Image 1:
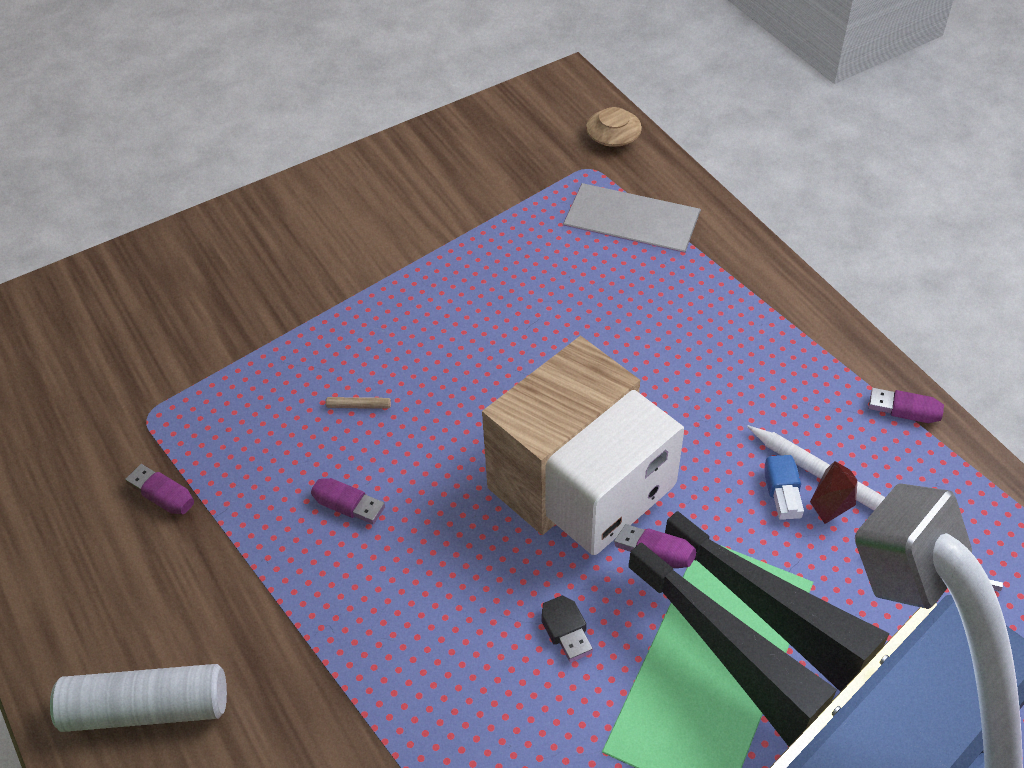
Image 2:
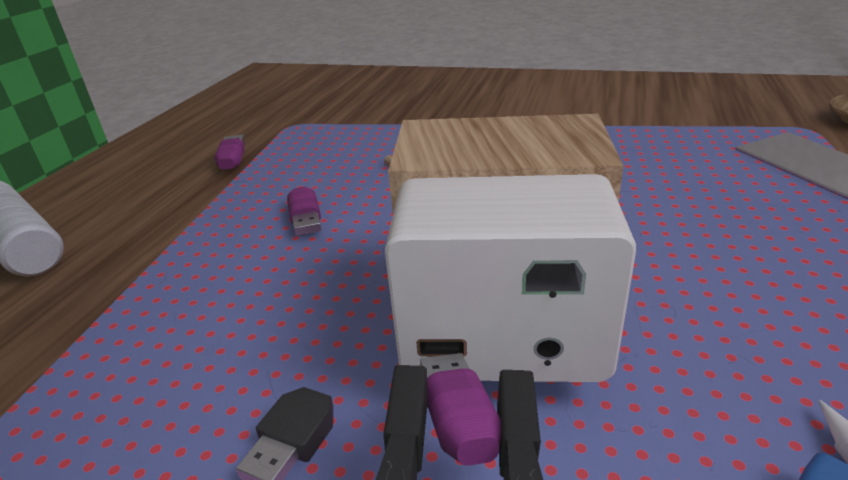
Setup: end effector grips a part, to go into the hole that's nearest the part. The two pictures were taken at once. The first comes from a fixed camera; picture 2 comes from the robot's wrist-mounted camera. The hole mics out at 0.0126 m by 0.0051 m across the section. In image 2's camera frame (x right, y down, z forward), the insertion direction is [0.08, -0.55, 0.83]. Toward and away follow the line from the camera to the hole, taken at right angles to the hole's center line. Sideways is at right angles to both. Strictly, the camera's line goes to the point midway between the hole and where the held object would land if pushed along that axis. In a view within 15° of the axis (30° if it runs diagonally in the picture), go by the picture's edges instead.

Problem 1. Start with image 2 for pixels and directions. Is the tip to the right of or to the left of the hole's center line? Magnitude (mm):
right, 0.1 mm
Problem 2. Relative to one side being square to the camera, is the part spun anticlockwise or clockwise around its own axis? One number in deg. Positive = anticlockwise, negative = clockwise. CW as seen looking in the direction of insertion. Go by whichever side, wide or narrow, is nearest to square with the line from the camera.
-19
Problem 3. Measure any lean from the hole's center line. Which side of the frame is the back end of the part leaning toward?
Right
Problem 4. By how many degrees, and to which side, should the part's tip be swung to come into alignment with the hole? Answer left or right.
14 degrees, right
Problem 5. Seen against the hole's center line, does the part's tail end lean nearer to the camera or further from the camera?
nearer
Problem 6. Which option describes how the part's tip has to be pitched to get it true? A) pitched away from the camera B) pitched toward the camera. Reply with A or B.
B
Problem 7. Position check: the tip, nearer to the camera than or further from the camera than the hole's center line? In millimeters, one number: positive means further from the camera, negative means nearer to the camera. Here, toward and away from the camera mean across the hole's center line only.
0.2
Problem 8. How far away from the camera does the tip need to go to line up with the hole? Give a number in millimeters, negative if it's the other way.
-0.2
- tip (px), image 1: (620, 535)
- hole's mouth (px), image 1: (611, 528)
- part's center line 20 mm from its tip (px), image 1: (657, 546)
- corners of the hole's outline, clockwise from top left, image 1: (602, 533), (620, 517), (620, 523), (602, 539)
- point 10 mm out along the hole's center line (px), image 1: (627, 541)
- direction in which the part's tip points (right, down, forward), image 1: [-0.84, -0.21, 0.50]
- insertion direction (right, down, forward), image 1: [-0.69, -0.55, 0.46]
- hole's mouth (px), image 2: (441, 347)
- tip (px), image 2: (441, 362)
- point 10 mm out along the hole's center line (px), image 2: (439, 374)
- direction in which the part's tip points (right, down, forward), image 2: [-0.18, -0.31, 0.93]
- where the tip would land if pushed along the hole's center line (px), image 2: (442, 348)
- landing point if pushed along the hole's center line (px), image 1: (611, 528)
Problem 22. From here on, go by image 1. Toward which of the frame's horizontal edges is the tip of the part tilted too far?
Toward the bottom edge
